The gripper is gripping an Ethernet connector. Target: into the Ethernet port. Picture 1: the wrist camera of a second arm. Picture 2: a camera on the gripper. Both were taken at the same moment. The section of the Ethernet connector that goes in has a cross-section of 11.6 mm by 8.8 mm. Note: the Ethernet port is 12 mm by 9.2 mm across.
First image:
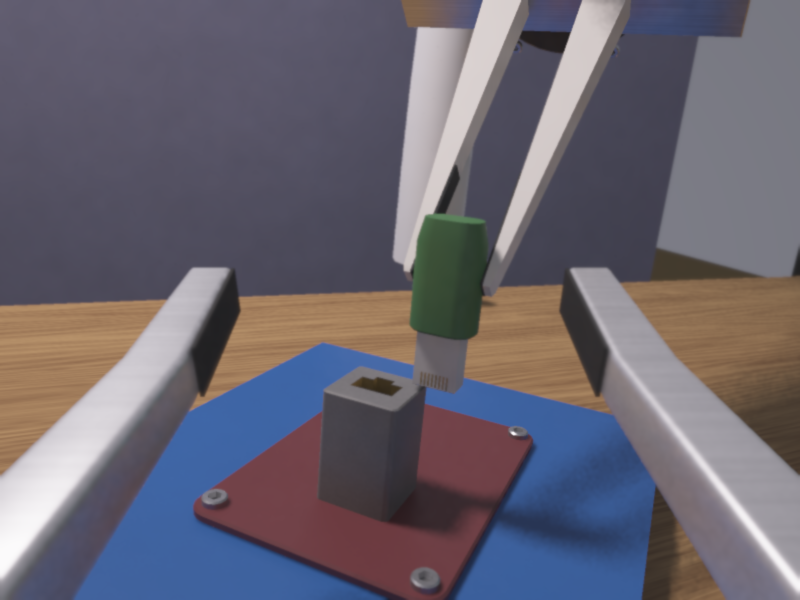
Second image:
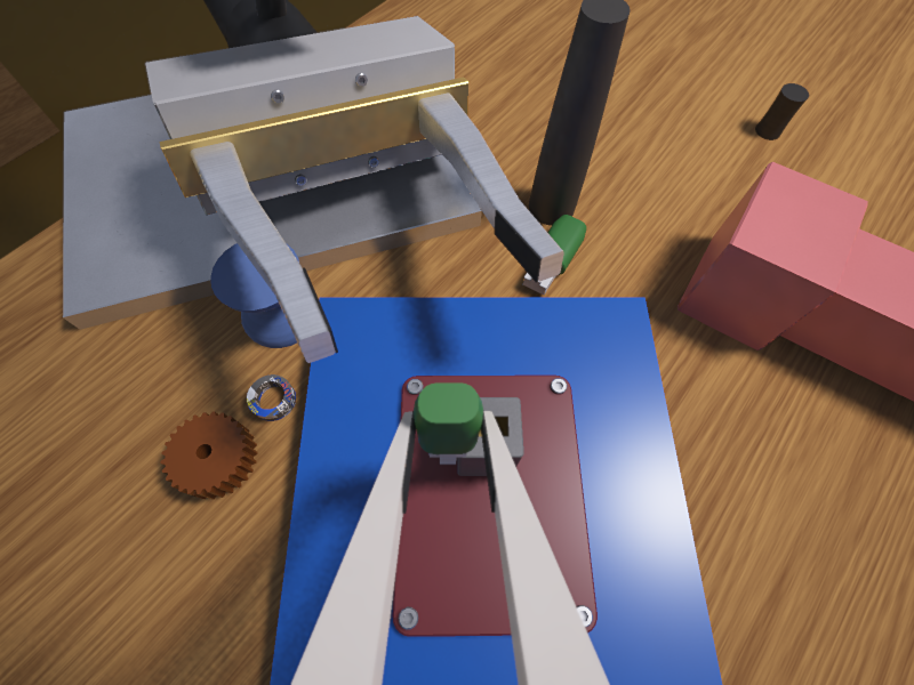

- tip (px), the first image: [437, 384]
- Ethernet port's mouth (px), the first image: [376, 386]
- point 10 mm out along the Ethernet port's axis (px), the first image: [379, 349]
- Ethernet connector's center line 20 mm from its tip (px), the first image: [445, 311]
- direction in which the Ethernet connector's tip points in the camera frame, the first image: [-0.08, 0.96, 0.27]
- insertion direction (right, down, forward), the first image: [-0.09, 0.96, 0.27]
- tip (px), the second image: [447, 447]
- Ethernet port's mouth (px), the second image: [490, 426]
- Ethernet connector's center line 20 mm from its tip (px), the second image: [448, 429]
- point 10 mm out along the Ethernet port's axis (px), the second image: [492, 417]
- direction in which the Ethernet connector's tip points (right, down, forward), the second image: [-0.02, 0.43, 0.90]
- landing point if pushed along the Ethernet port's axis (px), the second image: [447, 448]
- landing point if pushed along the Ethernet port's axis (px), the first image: [437, 390]
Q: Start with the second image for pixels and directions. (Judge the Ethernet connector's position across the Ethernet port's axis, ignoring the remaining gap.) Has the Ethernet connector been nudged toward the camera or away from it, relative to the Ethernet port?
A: Toward it
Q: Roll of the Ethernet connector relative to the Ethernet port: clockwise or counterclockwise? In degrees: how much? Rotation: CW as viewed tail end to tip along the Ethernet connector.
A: 0°
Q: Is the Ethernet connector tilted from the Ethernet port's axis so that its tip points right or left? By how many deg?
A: 0°
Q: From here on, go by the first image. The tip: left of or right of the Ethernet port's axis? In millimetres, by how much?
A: 15.7 mm right
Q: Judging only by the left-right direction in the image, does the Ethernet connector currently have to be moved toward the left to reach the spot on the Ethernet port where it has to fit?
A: Yes
